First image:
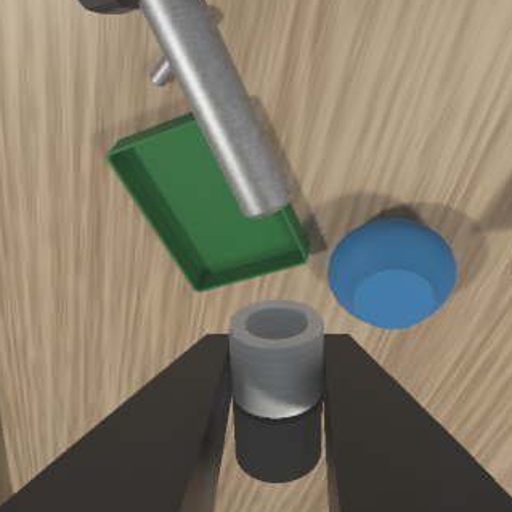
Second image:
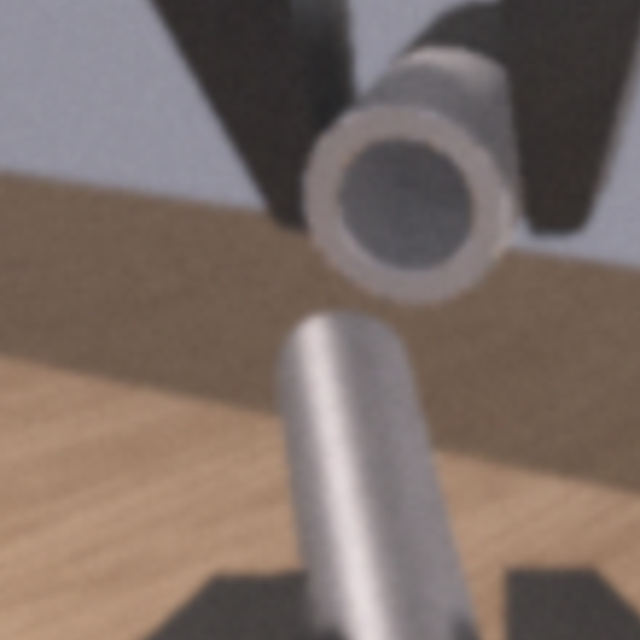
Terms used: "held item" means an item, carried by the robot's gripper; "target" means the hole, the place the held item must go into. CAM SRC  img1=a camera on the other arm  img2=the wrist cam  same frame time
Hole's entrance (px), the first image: [276, 320]
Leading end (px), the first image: [270, 208]
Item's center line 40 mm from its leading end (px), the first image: [183, 25]
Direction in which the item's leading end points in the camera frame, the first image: [0.40, 0.86, 0.33]
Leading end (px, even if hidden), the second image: [340, 366]
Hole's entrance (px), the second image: [403, 207]
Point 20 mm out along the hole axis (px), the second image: [340, 291]
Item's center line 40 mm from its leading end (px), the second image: [389, 615]
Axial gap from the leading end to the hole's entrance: 25.0 mm
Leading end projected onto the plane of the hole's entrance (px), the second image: [419, 253]
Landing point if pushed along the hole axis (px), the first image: [272, 310]
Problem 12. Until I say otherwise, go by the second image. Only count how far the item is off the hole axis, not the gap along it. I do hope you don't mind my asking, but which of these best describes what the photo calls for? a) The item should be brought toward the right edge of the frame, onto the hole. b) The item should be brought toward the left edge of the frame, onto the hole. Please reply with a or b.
b
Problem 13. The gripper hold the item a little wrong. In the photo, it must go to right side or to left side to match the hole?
Left side
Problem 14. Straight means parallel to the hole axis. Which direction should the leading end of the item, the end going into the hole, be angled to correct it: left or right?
right
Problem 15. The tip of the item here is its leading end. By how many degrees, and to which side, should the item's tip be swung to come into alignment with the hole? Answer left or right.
23 degrees, right
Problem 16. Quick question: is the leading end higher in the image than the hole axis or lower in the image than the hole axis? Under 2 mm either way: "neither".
Lower
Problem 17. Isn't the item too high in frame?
No
